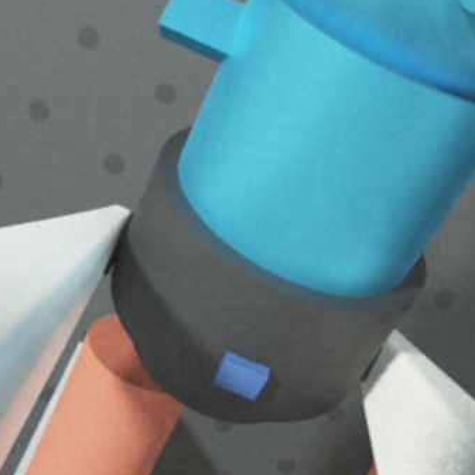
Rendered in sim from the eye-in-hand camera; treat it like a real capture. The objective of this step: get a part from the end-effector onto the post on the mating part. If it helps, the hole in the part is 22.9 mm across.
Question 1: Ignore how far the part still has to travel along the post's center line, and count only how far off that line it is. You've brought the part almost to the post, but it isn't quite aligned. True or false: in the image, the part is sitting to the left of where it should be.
False
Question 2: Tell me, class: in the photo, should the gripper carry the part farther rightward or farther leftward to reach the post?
It should carry it farther leftward.
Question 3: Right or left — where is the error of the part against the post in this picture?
Right
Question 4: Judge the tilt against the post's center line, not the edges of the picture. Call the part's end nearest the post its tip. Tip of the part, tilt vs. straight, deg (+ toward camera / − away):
-12°
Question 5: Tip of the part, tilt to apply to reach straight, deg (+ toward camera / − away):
12°
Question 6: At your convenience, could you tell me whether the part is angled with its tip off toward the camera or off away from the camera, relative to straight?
Away
